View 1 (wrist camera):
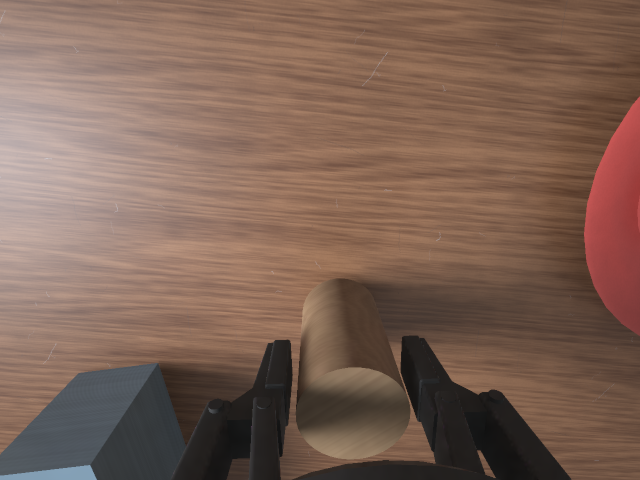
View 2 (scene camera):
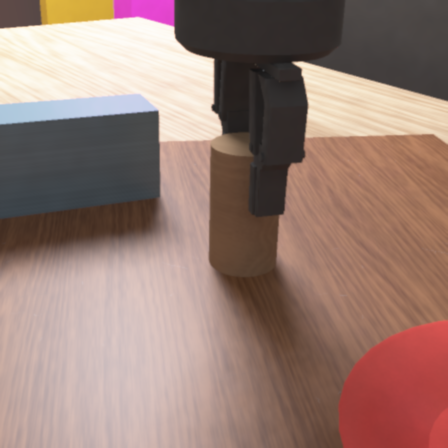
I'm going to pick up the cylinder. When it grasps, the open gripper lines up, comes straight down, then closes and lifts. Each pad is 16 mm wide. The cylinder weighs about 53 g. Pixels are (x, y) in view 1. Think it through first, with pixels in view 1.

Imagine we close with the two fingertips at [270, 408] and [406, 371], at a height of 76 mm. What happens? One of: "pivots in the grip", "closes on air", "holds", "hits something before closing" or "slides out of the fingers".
Way in: clear.
Between the pads: nothing. They close 4 mm short of it.
Answer: closes on air
